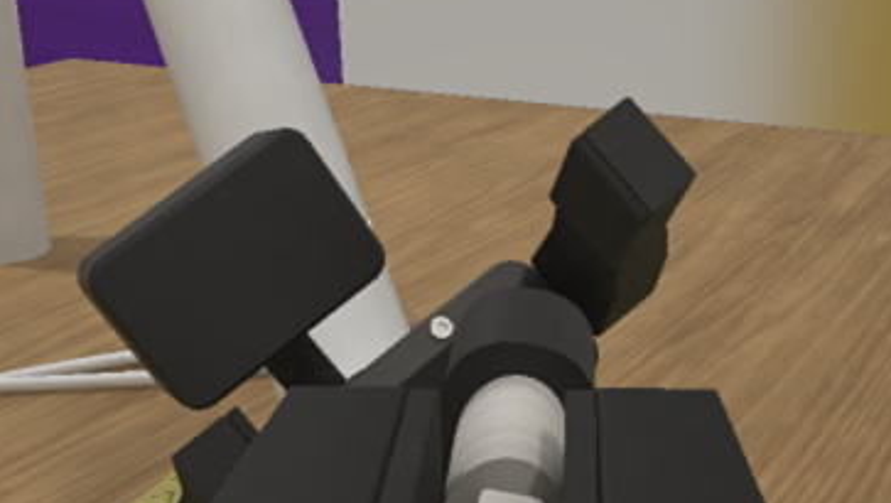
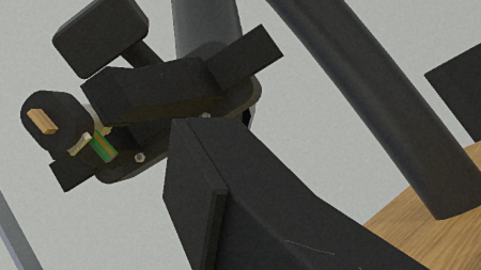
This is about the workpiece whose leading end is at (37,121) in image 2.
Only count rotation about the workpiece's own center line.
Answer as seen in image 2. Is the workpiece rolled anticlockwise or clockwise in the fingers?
anticlockwise
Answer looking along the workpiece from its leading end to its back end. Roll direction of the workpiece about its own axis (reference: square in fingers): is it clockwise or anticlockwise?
anticlockwise
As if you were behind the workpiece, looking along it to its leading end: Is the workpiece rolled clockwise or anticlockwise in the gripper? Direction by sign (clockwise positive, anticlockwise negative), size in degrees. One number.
11.1
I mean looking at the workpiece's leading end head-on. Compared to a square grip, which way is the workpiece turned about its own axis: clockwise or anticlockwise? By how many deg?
anticlockwise, 11.1°
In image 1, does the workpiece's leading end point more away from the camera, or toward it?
away
